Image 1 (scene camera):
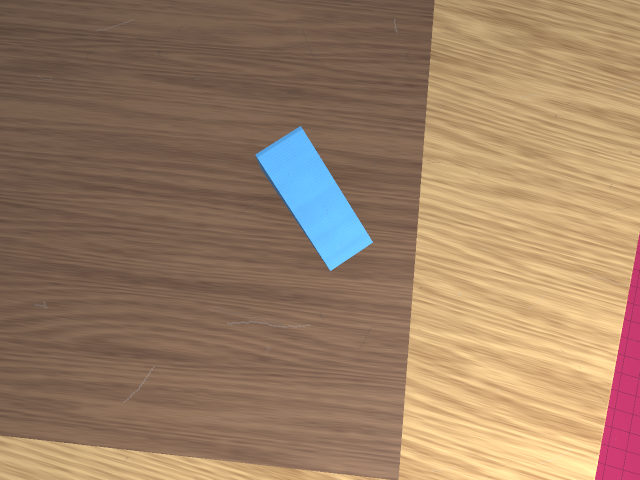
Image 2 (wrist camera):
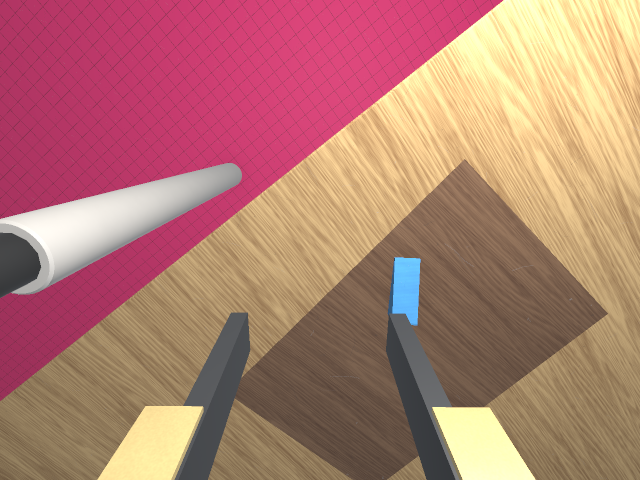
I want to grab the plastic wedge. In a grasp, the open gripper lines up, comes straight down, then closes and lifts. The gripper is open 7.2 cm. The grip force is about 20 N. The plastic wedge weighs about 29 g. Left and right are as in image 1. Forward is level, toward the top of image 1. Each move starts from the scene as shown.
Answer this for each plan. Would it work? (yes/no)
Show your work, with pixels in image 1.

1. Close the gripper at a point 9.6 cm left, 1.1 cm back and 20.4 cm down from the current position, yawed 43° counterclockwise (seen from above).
Open fingertips: [358, 280] and [380, 162]
Their height above the table: 0.7 cm
Way in: clear.
The fingers overlap it by 0.3 cm from their tips.
They meet a corner or a slope.
That's too steep for friction to hold.
Answer: no

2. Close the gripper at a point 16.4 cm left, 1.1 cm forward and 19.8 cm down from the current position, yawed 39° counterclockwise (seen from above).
Open fingertips: [234, 240] and [269, 123]
Their height above the table: 1.3 cm
Way in: clear.
The fingers overlap it by 1.1 cm from their tips.
They meet a corner or a slope.
That's too steep for friction to hold.
Answer: no

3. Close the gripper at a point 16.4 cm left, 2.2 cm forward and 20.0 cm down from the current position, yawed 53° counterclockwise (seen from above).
Open fingertips: [250, 223] and [255, 105]
Their height above the table: 1.0 cm
Way in: clear.
The fingers overlap it by 1.4 cm from their tips.
They meet a corner or a slope.
That's too steep for friction to hold.
Answer: no

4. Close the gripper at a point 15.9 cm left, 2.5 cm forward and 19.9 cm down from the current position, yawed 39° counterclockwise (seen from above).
Open fingertips: [243, 216] and [277, 101]
Their height above the table: 1.2 cm
Way in: clear.
The fingers overlap it by 1.3 cm from their tips.
They meet a corner or a slope.
That's too steep for friction to hold.
Answer: no

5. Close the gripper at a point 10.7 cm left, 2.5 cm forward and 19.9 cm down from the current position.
Open fingertips: [300, 193] and [399, 124]
Their height above the table: 1.2 cm
Way in: a finger hits the plastic wedge at [288, 175].
Answer: no

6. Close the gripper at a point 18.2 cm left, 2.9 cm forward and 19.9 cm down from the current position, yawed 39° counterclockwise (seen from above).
Open fingertips: [204, 209] and [239, 95]
Their height above the table: 1.2 cm
Way in: clear.
Between the pads: nothing. They close 1.1 cm to the side of it.
Answer: no
